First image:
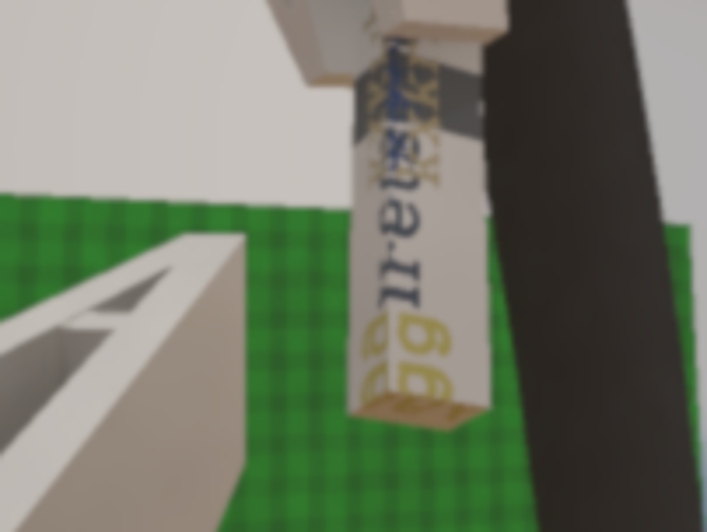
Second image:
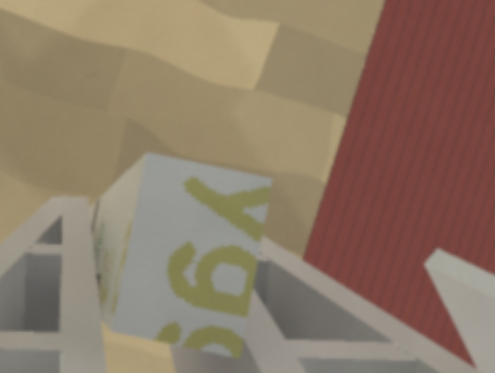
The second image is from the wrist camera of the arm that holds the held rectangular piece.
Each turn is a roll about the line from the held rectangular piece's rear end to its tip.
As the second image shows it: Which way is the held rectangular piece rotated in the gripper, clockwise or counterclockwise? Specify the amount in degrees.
clockwise, 10°
